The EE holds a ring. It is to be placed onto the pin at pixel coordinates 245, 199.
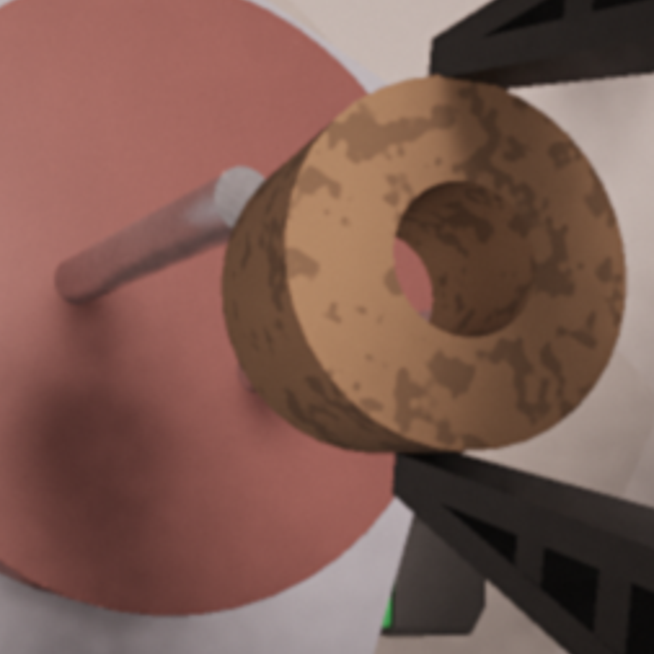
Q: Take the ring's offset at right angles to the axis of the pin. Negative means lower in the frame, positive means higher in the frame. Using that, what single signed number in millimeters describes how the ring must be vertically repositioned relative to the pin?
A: +16.1 mm

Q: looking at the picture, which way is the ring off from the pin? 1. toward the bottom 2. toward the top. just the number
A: 1

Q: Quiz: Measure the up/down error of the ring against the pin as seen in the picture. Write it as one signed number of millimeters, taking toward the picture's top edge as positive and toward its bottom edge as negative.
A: -16.1 mm

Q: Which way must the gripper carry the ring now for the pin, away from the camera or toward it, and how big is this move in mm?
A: Away from the camera, 8.1 mm.

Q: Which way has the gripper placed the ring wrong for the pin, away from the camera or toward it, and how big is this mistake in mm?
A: Toward the camera, 8.1 mm.

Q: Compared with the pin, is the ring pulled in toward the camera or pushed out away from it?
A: Pulled in

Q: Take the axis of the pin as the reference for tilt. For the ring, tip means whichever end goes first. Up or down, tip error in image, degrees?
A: Down 4°

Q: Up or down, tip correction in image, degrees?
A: Up 4°

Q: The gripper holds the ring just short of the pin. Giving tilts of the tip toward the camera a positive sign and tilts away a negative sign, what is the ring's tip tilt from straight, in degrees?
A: -11°

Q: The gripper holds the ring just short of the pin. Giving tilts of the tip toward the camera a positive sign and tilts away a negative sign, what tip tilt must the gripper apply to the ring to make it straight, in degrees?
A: +11°
